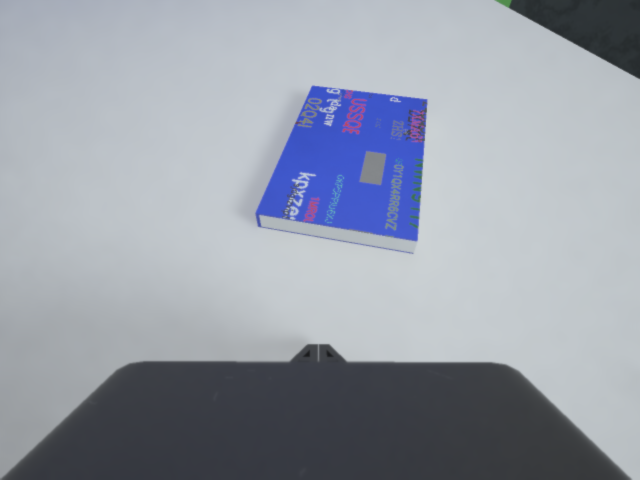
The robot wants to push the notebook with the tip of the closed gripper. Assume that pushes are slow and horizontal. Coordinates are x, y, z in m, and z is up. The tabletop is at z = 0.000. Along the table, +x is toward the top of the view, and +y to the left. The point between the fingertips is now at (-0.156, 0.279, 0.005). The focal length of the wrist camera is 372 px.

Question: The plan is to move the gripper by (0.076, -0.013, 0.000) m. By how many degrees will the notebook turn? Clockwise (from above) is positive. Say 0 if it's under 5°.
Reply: 0
